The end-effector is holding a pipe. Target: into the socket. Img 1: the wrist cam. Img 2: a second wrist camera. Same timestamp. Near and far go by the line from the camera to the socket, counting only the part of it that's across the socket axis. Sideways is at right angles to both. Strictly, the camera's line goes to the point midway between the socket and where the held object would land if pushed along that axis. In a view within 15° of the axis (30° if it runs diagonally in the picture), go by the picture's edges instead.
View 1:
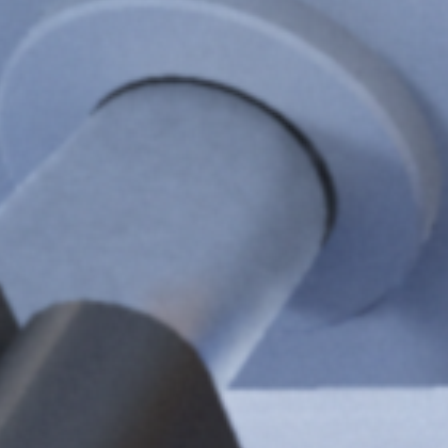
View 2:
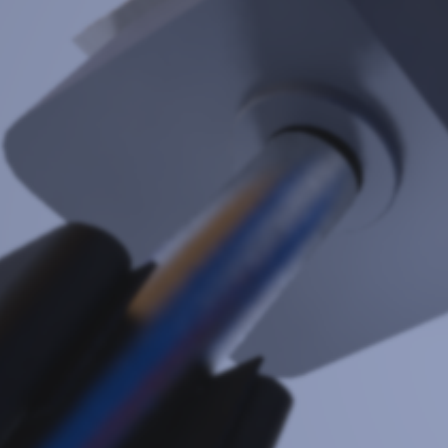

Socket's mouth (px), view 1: (211, 179)
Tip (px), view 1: (199, 196)
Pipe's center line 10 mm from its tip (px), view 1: (127, 282)
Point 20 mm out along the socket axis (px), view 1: (53, 437)
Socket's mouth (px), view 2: (314, 168)
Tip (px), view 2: (311, 174)
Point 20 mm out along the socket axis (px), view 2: (261, 262)
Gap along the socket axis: 1 mm
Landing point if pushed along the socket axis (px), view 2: (314, 168)
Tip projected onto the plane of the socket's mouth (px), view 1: (210, 179)

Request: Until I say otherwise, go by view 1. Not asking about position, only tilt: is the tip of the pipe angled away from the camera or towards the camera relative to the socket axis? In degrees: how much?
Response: Away, 12 degrees

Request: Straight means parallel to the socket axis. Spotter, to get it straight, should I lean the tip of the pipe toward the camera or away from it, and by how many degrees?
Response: Toward the camera, 12°

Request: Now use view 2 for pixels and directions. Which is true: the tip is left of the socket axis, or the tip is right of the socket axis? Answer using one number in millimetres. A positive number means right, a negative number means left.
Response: 0
